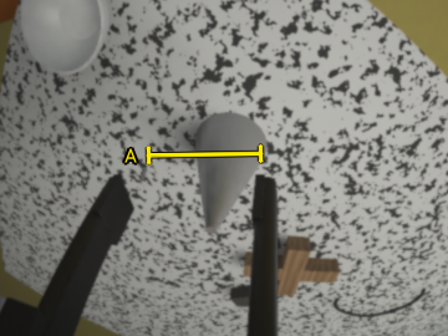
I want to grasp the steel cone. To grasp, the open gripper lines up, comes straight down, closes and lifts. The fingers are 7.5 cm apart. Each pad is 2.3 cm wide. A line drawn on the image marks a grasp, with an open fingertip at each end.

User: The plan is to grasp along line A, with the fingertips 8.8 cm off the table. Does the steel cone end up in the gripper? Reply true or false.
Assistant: false
